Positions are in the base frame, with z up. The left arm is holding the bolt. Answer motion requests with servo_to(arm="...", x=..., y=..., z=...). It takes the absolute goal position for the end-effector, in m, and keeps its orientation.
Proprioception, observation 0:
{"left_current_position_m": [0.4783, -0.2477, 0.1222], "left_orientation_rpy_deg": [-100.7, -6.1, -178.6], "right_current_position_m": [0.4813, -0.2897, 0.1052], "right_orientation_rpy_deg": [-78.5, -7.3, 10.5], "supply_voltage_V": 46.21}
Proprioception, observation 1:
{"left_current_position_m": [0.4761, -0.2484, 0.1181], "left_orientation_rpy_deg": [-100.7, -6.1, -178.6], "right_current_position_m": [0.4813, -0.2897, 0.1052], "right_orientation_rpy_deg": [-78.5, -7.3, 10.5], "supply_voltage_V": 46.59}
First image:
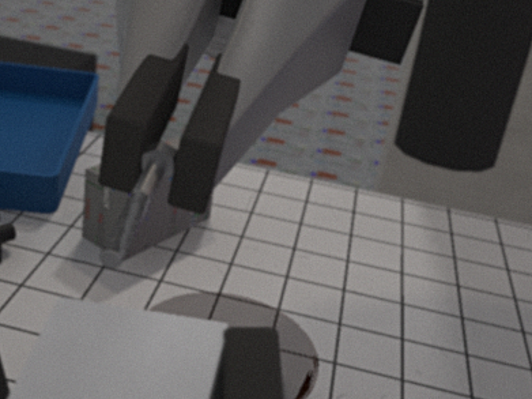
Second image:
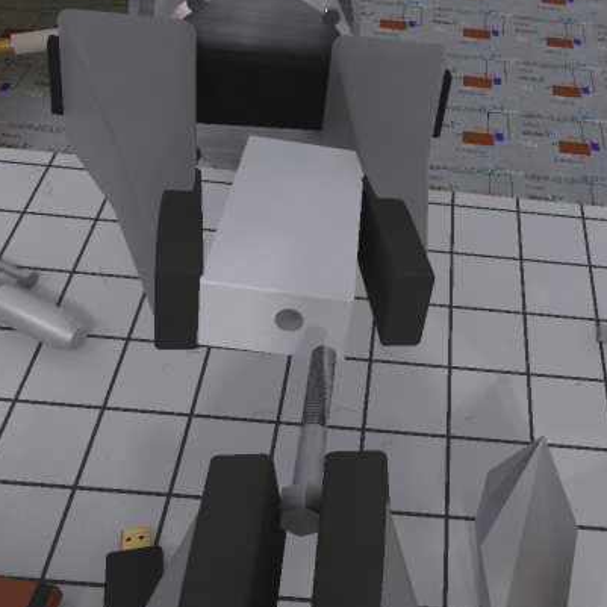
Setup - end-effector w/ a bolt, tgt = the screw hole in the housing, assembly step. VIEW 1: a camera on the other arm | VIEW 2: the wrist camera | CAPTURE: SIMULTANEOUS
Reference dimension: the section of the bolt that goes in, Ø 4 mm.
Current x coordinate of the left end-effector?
0.4761 m

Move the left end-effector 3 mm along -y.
servo_to(arm="left", x=0.4761, y=-0.2514, z=0.1181)

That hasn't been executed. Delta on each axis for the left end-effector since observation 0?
[-0.0022, -0.0007, -0.0041]
